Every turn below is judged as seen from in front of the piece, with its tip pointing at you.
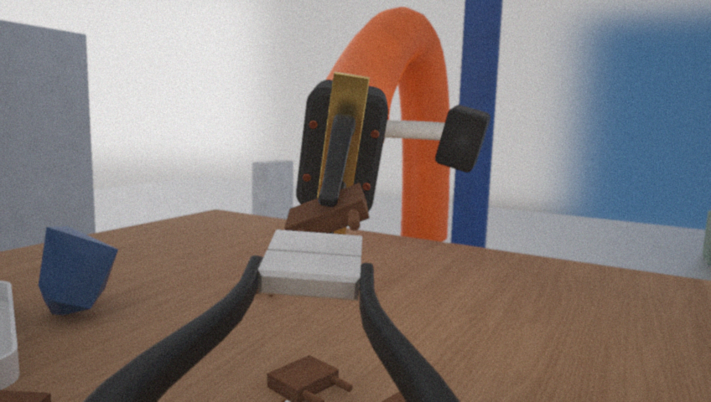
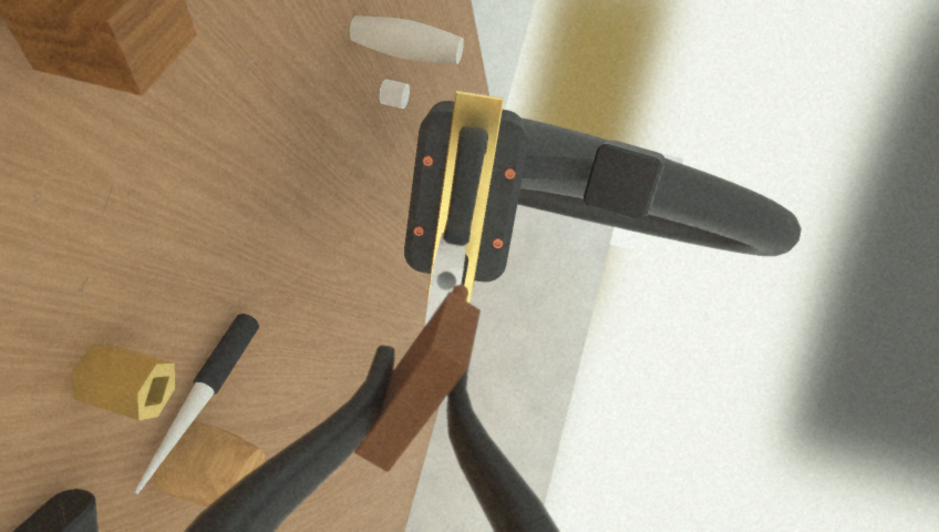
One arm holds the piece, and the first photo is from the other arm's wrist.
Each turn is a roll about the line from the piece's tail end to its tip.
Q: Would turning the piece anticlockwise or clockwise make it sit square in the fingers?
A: clockwise
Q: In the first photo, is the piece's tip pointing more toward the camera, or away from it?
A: toward
